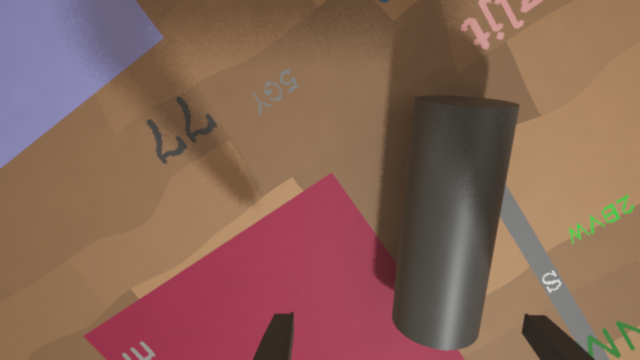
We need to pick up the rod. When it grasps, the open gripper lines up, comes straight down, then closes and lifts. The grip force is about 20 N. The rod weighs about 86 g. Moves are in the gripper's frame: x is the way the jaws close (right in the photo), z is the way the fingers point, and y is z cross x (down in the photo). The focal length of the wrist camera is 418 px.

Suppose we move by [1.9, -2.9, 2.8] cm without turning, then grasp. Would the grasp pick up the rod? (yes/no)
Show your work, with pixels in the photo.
Open fingertips: [346, 216] and [550, 216]
Their height above the table: 1.8 cm
Way in: clear.
The fingers overlap it by 1.8 cm from their tips.
Width at the pads: 3.6 cm
Once gripped, the pads press on it about 5° from head-on.
Weight: about 86 g
Center of mass: [448, 220], 0.2 cm horizontally from the middle of where it's gripped
The pads can hold that.
Answer: yes

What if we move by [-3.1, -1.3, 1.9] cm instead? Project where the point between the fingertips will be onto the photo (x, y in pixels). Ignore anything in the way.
[319, 262]

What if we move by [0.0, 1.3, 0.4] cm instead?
[403, 345]

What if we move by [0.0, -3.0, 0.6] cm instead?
[409, 238]

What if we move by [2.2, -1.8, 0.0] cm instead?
[475, 276]
